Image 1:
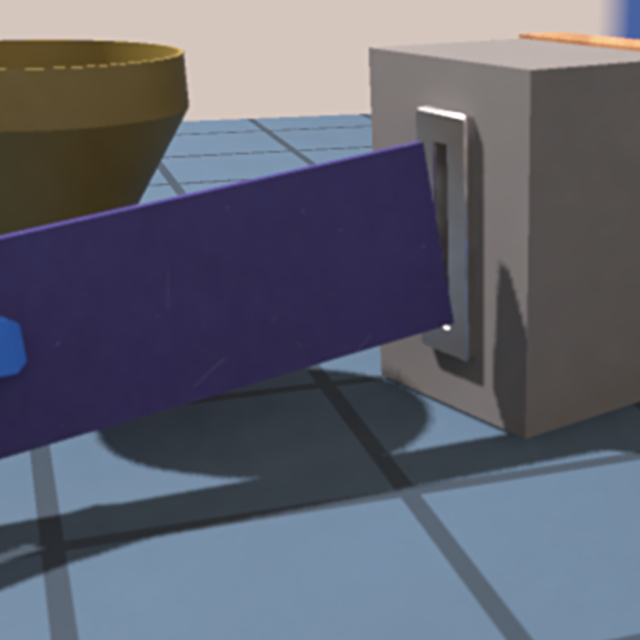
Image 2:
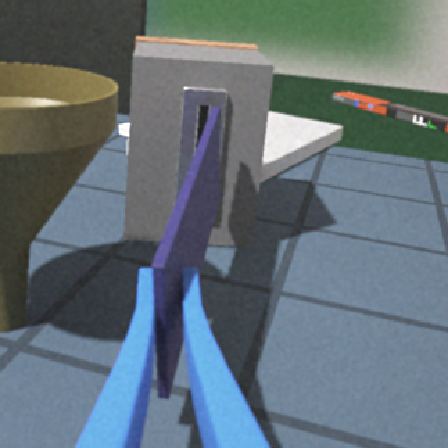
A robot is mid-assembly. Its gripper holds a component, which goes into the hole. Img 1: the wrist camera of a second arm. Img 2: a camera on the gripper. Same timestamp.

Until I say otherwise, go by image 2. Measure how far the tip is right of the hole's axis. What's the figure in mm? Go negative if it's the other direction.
5.6
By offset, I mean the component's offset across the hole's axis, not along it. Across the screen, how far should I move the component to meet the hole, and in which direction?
5.6 mm to the left
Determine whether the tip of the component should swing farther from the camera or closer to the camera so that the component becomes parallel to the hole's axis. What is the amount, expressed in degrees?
Farther, 4°
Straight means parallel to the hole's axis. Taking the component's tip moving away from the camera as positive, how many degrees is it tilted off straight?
-4°
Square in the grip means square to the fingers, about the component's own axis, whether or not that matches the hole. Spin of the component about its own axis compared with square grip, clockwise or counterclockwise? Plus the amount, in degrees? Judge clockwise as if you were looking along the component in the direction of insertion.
Counterclockwise, 1°
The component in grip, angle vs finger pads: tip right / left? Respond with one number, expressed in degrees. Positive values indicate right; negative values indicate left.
12
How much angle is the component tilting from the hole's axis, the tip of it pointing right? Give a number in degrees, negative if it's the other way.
13
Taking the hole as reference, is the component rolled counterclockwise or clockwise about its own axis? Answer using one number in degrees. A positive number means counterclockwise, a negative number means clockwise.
5
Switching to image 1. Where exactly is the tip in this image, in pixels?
[436, 234]
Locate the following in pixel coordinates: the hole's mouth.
[441, 237]
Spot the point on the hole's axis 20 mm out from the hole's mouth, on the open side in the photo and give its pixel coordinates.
[355, 253]
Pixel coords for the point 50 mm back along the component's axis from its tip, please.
[177, 303]
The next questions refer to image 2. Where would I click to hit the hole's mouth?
[200, 154]
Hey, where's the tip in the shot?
[216, 153]
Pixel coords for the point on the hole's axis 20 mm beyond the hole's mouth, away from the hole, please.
[203, 173]
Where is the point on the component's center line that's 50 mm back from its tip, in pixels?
[194, 227]
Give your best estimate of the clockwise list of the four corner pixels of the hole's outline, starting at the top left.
[199, 105], [209, 105], [200, 201], [191, 201]
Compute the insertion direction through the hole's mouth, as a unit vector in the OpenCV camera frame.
[-0.01, -0.30, 0.95]
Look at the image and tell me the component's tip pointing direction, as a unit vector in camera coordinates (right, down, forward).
[0.19, -0.40, 0.90]
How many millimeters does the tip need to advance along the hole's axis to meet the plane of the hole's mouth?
5.0 mm
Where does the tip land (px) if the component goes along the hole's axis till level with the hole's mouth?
[215, 149]
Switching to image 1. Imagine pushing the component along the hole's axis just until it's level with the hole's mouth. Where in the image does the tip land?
[457, 230]
